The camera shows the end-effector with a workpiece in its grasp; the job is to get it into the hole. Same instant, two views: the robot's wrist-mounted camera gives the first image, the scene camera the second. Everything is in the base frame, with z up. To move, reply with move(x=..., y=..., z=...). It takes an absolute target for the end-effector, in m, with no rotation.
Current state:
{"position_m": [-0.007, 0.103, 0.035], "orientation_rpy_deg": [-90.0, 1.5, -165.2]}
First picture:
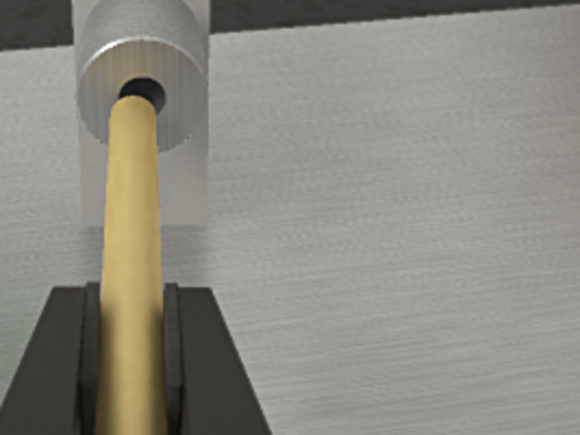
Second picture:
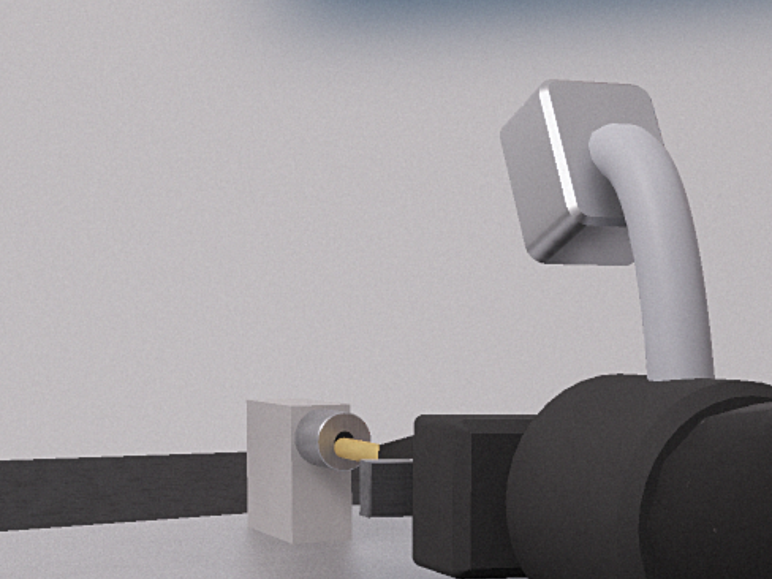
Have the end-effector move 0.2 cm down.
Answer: move(x=-0.007, y=0.103, z=0.033)
